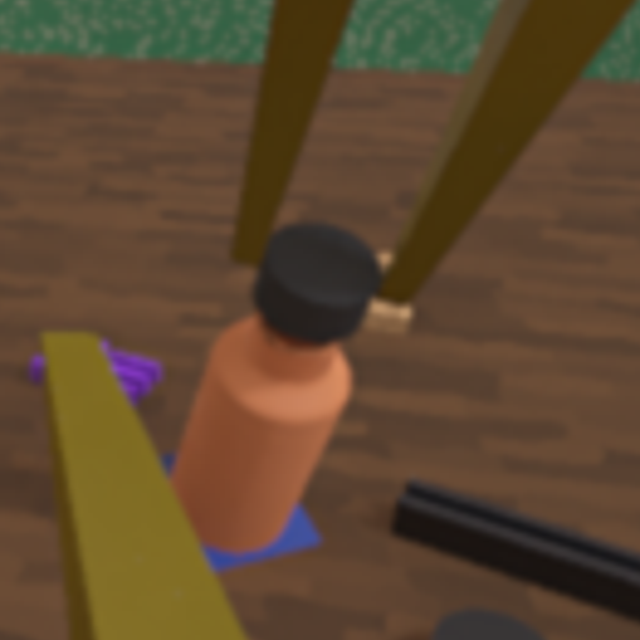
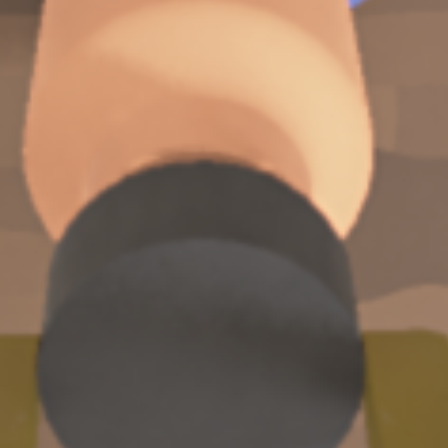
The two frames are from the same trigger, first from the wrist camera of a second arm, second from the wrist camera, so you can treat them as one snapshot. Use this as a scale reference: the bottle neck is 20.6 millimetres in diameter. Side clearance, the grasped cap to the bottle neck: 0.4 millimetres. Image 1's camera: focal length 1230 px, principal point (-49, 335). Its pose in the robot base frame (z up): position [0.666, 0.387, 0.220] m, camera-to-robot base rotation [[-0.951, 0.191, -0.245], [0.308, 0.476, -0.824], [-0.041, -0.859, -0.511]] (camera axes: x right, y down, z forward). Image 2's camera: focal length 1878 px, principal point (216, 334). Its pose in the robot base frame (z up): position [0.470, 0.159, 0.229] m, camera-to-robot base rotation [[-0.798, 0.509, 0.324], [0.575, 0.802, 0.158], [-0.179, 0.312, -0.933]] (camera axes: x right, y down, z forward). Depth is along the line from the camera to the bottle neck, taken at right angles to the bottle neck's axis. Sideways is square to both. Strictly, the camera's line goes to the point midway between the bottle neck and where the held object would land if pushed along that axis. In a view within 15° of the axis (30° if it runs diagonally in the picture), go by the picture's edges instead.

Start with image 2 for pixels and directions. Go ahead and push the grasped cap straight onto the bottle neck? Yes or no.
Yes. It's lined up and straight, so push it straight on.
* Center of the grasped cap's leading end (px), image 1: (307, 301)
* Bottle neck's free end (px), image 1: (299, 322)
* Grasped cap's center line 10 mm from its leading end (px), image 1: (320, 270)
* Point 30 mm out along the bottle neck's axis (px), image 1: (338, 226)
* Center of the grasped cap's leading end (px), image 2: (200, 293)
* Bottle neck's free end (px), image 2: (199, 251)
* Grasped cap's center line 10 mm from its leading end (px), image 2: (201, 361)
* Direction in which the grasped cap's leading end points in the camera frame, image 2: [-0.01, -0.55, 0.83]
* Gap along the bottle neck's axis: 6.8 mm
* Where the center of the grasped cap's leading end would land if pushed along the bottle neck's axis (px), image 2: (199, 251)
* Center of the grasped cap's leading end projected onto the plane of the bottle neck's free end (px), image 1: (299, 322)

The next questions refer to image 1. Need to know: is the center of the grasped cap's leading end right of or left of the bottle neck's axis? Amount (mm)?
0.0 mm
